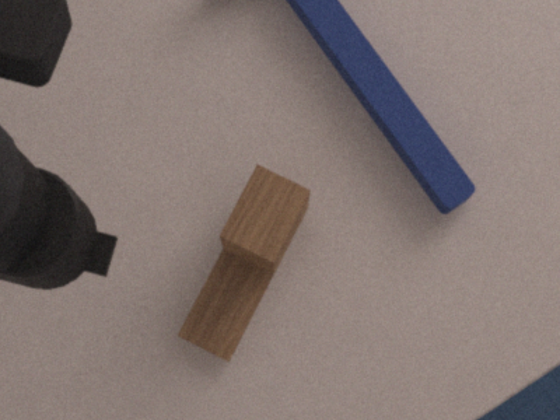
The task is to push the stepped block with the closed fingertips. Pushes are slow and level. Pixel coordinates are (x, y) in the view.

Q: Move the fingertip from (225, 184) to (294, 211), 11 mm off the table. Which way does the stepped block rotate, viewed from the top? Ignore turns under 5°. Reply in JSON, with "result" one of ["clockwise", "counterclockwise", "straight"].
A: {"result": "clockwise"}
